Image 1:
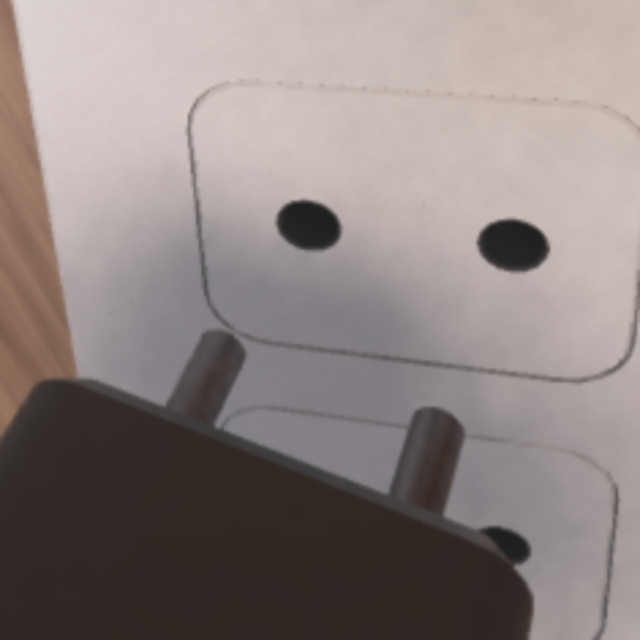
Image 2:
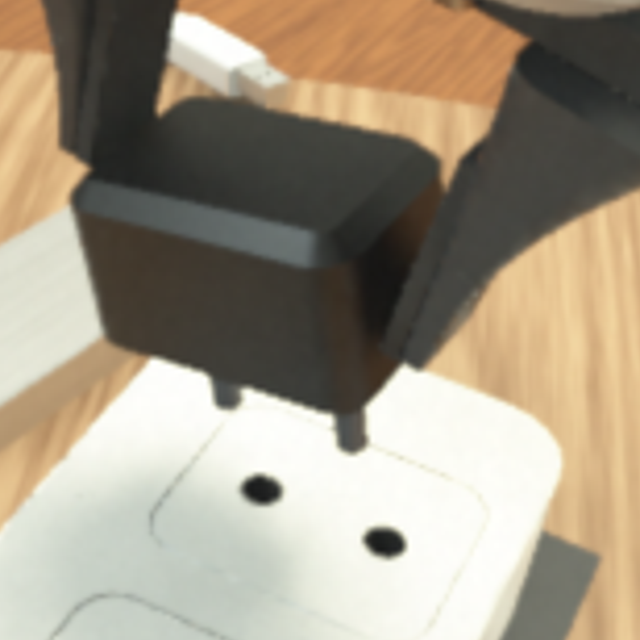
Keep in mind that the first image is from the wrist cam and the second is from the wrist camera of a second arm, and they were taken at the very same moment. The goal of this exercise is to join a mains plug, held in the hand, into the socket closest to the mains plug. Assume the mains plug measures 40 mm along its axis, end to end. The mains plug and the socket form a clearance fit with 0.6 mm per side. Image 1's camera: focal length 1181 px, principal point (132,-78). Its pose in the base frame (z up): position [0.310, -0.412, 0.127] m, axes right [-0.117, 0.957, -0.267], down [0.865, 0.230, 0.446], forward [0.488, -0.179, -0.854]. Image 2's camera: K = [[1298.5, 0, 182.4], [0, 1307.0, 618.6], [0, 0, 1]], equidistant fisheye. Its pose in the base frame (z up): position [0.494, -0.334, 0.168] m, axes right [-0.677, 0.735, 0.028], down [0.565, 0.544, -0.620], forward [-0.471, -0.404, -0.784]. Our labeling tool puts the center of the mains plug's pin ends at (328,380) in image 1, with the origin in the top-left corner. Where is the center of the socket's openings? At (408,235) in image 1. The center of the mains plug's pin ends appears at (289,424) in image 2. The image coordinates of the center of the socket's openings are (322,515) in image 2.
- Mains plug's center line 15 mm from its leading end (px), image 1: (268,534)
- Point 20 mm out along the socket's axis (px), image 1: (391,401)
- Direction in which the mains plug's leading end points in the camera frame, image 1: [0.43, -0.48, 0.76]
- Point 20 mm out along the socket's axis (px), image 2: (339,408)
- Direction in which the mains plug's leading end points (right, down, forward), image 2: [0.16, 0.64, 0.75]
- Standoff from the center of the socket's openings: 16 mm
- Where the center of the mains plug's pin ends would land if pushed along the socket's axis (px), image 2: (278,511)
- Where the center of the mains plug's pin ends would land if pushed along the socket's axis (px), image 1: (349,250)
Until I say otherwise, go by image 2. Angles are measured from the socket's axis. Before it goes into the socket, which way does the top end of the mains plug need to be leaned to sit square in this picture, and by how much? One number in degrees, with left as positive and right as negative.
-11.1°
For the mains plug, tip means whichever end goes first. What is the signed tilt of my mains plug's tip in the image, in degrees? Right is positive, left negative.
11.1°
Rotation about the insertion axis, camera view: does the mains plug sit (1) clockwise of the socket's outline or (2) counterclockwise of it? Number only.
1
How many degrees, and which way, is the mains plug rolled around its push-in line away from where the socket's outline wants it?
6.2° clockwise.
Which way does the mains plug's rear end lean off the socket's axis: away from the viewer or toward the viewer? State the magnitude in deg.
0.5° away
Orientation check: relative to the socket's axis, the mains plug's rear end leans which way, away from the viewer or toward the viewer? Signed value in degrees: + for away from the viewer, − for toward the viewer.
0.5
